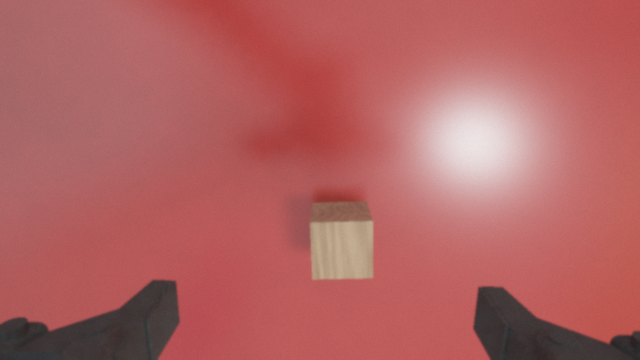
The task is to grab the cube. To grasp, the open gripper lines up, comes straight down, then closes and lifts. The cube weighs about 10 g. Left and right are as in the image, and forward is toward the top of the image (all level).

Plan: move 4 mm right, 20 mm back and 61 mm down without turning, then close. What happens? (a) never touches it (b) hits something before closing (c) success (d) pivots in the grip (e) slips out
a
